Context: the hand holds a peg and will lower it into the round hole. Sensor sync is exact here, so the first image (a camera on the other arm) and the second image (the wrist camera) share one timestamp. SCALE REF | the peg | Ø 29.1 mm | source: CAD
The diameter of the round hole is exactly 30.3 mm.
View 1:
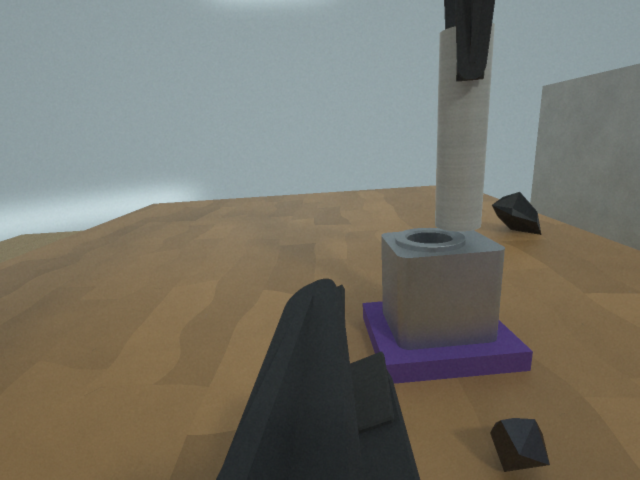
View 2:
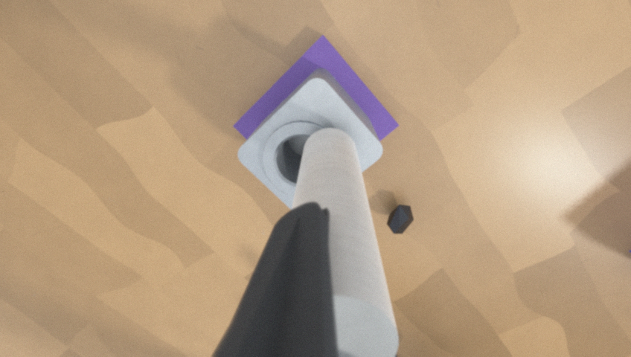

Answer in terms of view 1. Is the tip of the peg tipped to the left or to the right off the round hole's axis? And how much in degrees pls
right, 0.1°
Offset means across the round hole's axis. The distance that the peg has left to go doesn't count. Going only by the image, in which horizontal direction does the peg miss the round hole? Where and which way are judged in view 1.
Rightward
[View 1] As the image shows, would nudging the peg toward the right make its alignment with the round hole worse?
Yes
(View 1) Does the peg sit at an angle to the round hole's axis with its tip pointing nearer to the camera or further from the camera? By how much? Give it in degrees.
further, 2.2°
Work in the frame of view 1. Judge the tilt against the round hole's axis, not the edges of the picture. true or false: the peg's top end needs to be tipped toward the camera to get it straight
false
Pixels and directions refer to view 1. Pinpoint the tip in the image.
(457,224)
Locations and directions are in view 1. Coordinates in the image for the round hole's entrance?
(429,236)
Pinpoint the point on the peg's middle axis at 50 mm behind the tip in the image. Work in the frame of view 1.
(461,148)
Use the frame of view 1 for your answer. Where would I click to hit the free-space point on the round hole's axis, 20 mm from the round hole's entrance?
(430,207)
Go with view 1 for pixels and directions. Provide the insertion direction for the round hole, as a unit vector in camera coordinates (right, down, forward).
[0.07, 0.96, 0.29]
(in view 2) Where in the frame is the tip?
(329,153)
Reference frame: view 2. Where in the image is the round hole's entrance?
(301,161)
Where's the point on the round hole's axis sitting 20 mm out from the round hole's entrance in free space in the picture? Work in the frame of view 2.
(298,175)
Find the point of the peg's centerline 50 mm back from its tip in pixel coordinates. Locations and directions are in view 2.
(330,198)
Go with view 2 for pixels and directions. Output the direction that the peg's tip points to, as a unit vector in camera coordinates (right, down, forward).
[0.04, -0.43, 0.90]
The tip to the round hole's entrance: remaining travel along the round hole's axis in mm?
8 mm
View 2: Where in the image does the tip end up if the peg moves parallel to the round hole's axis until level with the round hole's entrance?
(329,149)
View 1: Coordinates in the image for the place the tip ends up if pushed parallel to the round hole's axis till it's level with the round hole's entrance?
(457,236)
